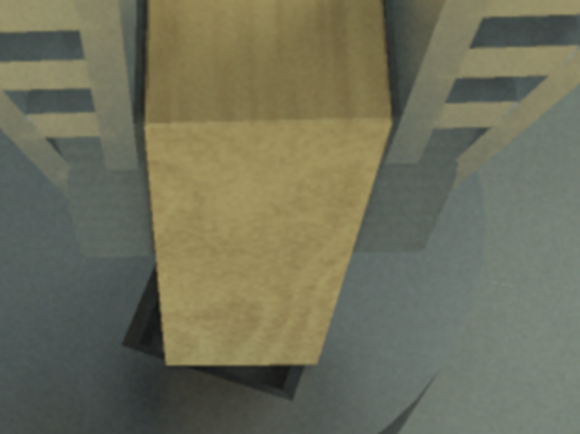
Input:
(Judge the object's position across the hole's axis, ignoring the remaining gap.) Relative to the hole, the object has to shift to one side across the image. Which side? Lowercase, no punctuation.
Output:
left

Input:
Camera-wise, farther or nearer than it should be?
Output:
Nearer

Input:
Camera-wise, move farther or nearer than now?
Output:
Farther

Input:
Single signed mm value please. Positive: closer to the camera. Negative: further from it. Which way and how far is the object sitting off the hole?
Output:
0.9

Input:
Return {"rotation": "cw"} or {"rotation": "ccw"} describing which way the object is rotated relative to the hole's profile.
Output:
{"rotation": "ccw"}
